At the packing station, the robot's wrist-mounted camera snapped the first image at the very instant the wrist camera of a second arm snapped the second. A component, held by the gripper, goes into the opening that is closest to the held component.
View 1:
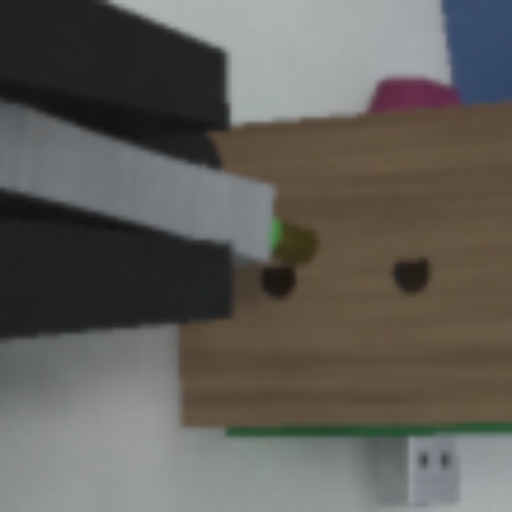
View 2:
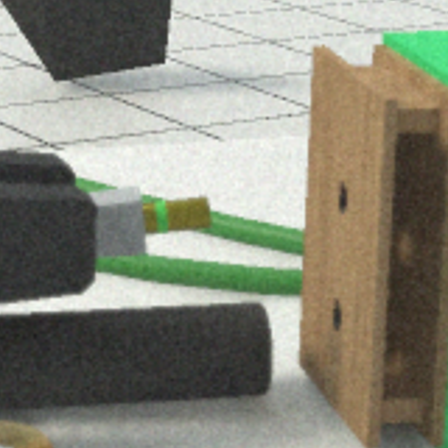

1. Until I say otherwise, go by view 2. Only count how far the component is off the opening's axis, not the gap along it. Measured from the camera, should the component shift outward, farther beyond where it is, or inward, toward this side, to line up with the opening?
Inward
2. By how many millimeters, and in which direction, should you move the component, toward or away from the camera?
2 mm toward the camera
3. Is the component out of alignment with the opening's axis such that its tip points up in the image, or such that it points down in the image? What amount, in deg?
Up, 5 degrees
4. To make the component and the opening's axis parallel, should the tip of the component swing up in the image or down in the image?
Down
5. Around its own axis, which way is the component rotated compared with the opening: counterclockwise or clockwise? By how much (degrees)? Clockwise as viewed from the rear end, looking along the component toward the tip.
Unclear from this view: probably between 23 degrees clockwise and 5 degrees counterclockwise. I'd look again from closer, or from another side.
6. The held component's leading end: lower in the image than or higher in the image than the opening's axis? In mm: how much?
Lower, 1 mm
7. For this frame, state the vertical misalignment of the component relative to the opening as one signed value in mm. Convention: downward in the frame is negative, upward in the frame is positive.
-1 mm
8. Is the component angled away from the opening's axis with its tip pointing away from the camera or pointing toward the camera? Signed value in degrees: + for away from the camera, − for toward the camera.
-10
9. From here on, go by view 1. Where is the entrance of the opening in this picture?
[411, 272]
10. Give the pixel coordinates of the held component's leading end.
[302, 244]
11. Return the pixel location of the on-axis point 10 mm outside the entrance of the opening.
[358, 268]
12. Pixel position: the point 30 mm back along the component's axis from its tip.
[53, 171]
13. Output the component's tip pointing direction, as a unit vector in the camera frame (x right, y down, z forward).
[0.50, 0.15, 0.85]
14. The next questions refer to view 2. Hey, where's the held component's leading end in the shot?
[209, 211]
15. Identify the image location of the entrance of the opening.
[342, 197]
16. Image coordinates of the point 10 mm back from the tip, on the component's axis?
[129, 221]
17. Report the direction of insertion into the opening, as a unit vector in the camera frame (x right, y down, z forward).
[0.97, -0.01, 0.26]
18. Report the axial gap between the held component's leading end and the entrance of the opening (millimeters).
17 mm
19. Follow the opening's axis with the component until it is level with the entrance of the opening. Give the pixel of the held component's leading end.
[337, 207]
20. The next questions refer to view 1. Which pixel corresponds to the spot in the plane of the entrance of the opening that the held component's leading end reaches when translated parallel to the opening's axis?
[394, 253]
